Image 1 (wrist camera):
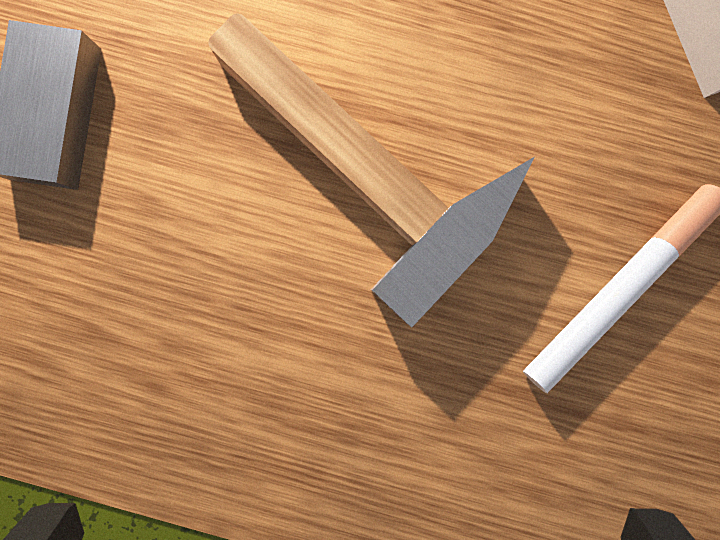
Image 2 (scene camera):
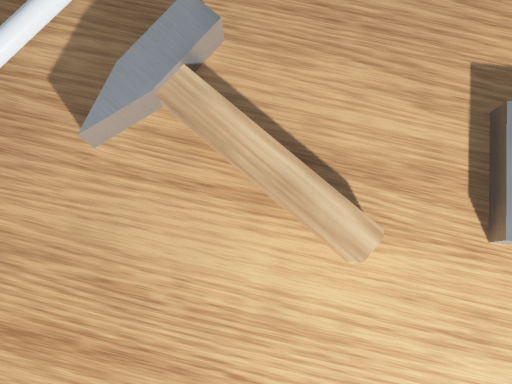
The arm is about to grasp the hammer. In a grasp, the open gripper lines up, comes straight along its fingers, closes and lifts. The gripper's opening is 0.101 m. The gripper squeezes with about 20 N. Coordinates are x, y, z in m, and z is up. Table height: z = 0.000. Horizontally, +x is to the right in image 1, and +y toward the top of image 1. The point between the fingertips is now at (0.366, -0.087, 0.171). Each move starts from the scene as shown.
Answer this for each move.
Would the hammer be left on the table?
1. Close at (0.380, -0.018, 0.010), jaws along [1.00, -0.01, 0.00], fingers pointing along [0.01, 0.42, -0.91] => Yes
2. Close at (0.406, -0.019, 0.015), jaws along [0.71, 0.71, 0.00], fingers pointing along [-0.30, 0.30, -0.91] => Yes
